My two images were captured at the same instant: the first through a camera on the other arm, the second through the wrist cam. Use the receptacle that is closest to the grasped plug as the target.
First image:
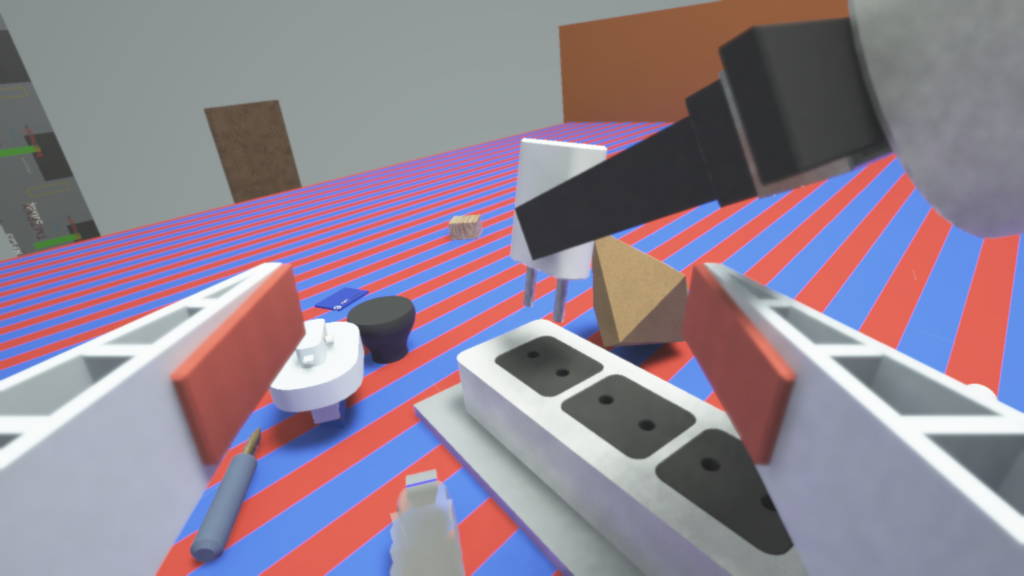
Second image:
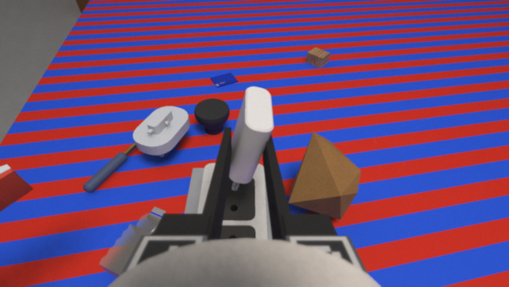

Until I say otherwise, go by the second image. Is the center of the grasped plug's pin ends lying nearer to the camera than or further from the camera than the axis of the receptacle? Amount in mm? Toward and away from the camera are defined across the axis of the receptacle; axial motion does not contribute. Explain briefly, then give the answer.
The second image: tip at [234, 177], receptacle at [234, 197]
The first image: tip at [542, 312], receptacle at [547, 363]
Let g be the gap along the axis, d the offset away from the second image's camera, and s the offset to the right in the second image
s ≈ 1.0 mm
In the second image it looks 13.8 mm out along the axis: 0.55 g + 0.84 d = 13.8
In the first image it looks 20.0 mm out along the axis: 0.84 g + 0.41 d + 0.36 s = 20.0
Solving: g = 22.6 mm, d = 1.6 mm
=> further, 1.6 mm
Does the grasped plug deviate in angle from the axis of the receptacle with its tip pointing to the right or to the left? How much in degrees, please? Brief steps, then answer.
Tip at [234, 177]
50 mm back along its center line: [252, 127]
If it were straight, that would be at [232, 125]
The difference has a component of 19.3 px to the right
At about 1.71 px/mm, that's 19.3 / 1.71 = 11.3 mm
Its tail end leans asin(11.3 / 50) = 13° that way, so its tip points to the left
=> left, 13°
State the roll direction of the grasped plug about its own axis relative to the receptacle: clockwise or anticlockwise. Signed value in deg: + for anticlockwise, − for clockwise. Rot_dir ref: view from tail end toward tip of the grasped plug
0
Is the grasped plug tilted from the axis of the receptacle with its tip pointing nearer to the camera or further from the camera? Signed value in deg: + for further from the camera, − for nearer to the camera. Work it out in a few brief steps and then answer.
Tip at [234, 177]
50 mm back along its center line: [252, 127]
If it were straight, that would be at [232, 125]
The difference has a component of 1.4 px nearer to the camera
At about 1.15 px/mm, that's 1.4 / 1.15 = 1.2 mm
Its tail end leans asin(1.2 / 50) = 1° that way, so its tip points further from the camera
=> 1
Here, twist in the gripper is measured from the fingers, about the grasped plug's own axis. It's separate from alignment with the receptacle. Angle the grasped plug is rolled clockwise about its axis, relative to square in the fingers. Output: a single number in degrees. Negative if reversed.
0
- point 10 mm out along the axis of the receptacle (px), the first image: [545, 342]
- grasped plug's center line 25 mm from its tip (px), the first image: [549, 252]
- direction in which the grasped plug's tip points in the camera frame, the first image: [-0.09, 0.95, 0.29]
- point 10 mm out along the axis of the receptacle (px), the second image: [234, 189]
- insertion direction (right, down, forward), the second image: [-0.03, 0.70, 0.72]
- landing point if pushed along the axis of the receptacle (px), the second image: [235, 195]
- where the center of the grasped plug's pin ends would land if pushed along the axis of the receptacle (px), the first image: [546, 360]
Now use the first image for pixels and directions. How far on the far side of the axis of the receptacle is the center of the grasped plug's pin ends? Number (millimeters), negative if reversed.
1.9
